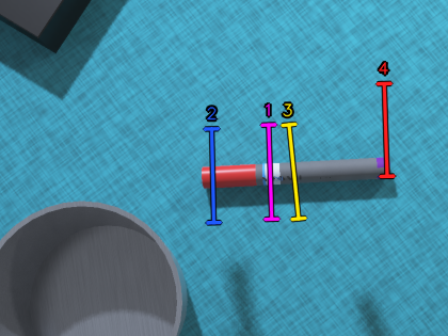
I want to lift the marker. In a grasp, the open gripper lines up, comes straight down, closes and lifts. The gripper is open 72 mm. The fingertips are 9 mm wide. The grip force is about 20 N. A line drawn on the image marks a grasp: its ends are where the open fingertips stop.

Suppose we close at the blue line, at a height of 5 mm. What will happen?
It's held firmly, and lifts cleanly.
